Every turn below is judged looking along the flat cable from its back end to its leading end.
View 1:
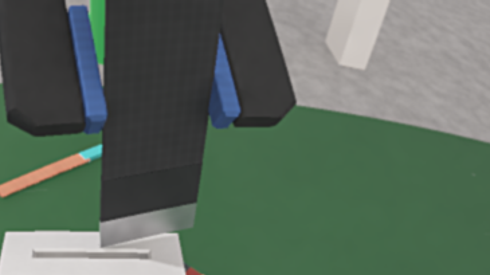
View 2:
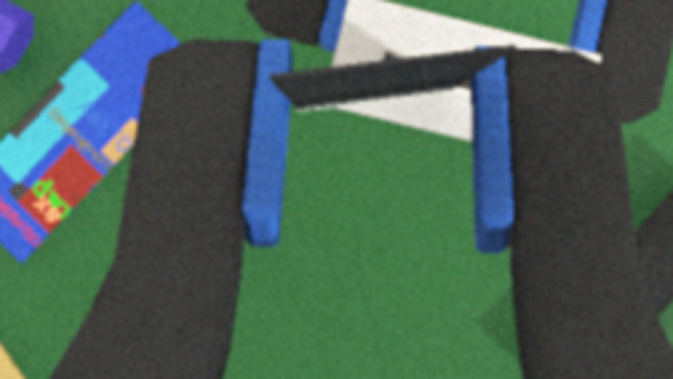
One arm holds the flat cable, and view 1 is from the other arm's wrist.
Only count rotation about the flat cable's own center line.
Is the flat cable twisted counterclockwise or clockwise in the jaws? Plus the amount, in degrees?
Counterclockwise, 9°
